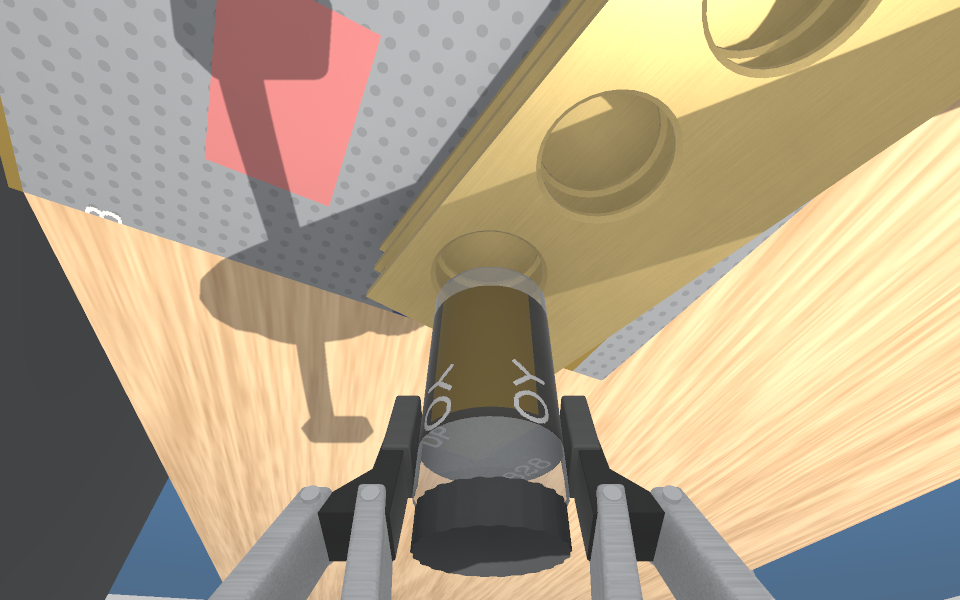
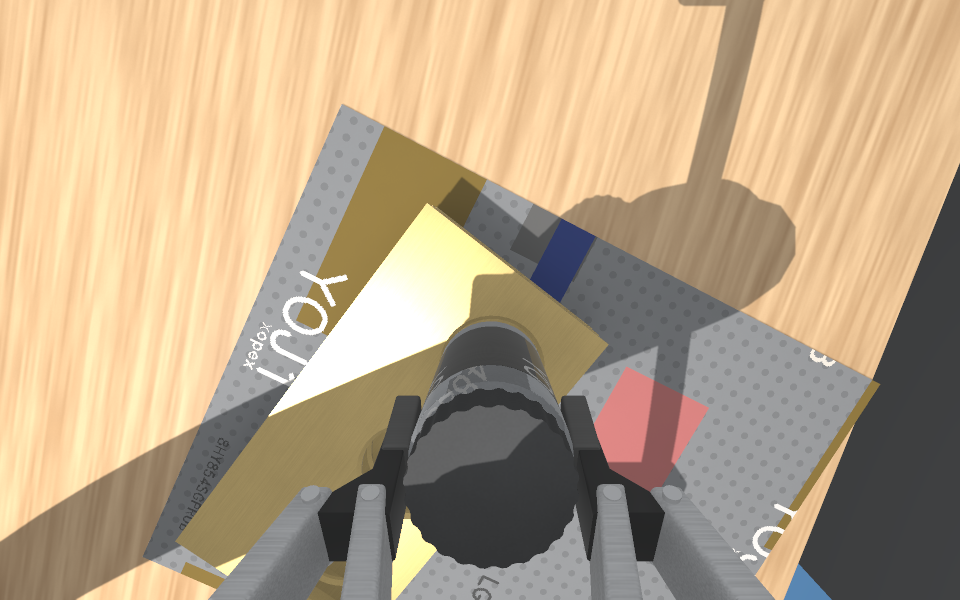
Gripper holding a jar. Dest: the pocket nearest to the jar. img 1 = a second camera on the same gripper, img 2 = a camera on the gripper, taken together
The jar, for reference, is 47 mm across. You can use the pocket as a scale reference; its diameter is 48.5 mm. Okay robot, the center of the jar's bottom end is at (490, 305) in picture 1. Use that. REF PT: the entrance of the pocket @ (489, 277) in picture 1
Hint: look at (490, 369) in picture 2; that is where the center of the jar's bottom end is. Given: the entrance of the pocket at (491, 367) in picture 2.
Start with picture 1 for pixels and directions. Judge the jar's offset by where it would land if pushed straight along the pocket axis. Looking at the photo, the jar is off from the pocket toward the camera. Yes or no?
No
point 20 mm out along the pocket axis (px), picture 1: (489, 309)
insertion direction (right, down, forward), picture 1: [0.00, -0.69, 0.72]
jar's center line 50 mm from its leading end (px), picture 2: (490, 413)
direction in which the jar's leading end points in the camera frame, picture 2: [0.00, -0.14, 0.99]
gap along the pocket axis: 13.9 mm
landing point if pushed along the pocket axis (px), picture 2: (490, 361)
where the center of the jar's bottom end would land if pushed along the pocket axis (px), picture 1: (490, 283)
